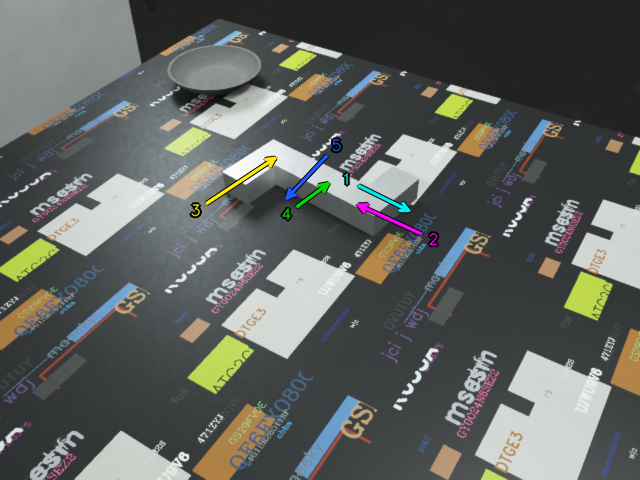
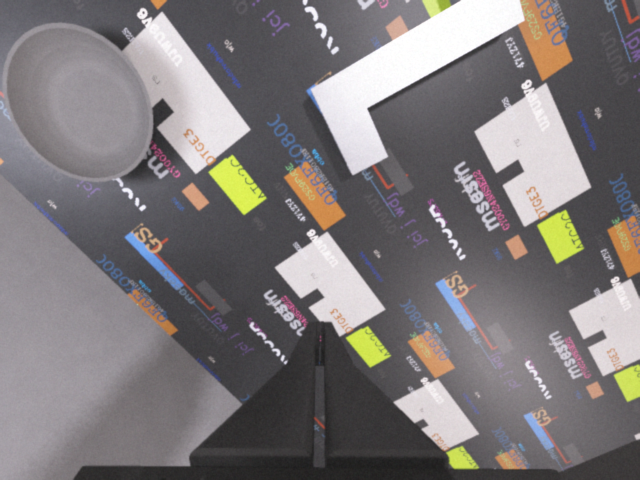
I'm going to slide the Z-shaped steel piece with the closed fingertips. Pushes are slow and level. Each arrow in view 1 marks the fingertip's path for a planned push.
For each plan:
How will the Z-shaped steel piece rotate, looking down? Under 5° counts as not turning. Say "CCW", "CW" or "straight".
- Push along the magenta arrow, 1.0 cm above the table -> straight
